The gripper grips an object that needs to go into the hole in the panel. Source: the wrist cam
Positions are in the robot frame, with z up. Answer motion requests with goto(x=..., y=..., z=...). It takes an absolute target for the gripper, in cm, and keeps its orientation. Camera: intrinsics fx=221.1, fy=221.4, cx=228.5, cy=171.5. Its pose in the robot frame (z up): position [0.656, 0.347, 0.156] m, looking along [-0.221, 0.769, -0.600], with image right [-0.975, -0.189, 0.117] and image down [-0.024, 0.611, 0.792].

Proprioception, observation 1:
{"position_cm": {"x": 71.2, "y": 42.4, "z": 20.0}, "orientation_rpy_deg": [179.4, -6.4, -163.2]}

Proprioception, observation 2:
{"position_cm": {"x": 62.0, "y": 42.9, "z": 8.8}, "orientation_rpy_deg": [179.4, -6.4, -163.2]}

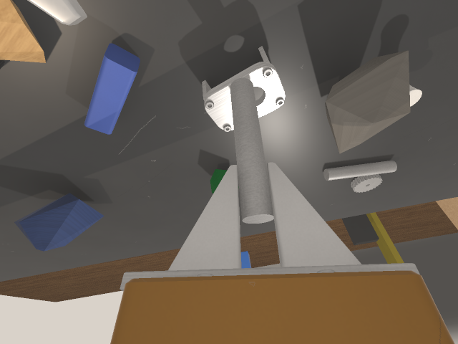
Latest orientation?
[179.4, -6.4, -163.2]
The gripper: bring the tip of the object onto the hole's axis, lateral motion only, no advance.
goto(x=60.9, y=43.7, z=8.8)
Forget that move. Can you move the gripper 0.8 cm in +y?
goto(x=62.0, y=43.7, z=8.8)
